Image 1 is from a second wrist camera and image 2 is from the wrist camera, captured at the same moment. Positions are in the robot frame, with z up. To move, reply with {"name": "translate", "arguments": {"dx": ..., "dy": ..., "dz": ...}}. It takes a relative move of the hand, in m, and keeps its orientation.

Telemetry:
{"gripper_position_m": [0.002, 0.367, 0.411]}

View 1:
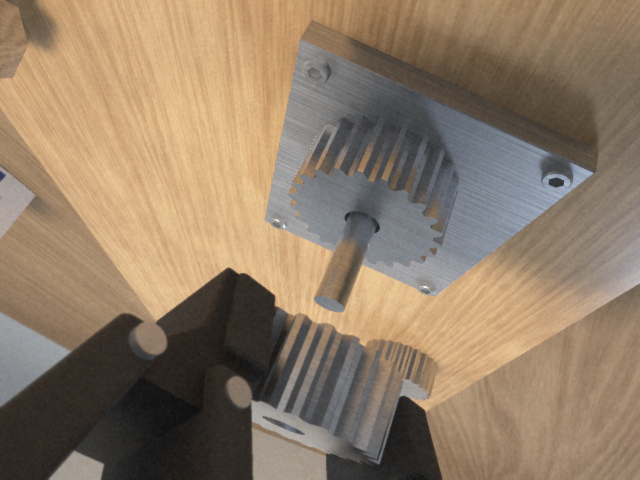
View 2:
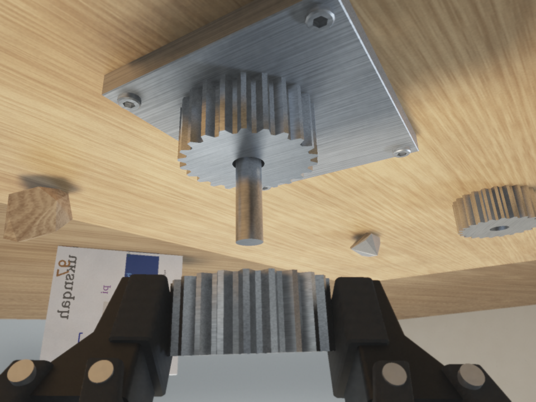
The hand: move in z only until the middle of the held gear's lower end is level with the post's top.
{"name": "translate", "arguments": {"dx": 0.000, "dy": 0.000, "dz": -0.012}}
